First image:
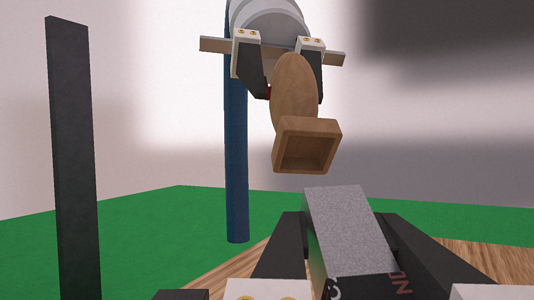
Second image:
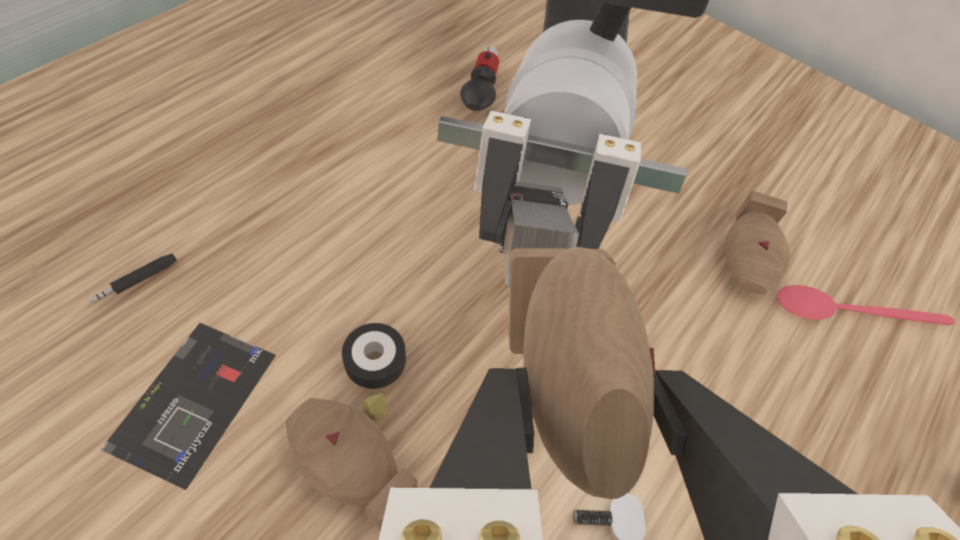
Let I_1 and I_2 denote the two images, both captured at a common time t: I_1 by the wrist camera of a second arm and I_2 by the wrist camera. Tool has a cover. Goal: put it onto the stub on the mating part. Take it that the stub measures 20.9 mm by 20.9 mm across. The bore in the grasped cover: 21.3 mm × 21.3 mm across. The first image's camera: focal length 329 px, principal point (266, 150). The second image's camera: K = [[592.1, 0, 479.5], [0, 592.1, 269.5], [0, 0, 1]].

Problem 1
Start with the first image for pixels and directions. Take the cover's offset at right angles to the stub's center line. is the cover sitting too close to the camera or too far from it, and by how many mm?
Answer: too close to the camera, 1.0 mm

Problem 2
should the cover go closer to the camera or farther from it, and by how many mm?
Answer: farther from the camera, 1.0 mm

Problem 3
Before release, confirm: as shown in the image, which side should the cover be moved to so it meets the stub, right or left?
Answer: Right

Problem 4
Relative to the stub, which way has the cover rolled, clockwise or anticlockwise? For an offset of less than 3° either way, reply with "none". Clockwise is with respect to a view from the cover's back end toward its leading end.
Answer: anticlockwise

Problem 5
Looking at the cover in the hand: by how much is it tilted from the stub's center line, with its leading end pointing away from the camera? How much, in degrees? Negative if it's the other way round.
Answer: 5

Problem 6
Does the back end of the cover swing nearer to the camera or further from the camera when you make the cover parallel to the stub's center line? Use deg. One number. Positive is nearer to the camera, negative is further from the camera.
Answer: -5

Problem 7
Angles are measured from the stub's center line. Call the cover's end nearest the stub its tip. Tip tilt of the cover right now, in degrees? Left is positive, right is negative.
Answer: +2°
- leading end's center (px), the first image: (306, 154)
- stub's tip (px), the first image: (327, 205)
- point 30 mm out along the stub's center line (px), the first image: (311, 156)
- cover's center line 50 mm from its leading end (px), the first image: (290, 92)
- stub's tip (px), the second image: (541, 259)
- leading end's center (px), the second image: (557, 295)
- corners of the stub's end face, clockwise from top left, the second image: (514, 224), (578, 233), (566, 292), (505, 284)
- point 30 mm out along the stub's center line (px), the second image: (550, 294)
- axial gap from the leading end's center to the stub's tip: 31.1 mm
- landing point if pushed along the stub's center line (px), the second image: (547, 259)
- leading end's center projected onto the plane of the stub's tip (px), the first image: (323, 205)
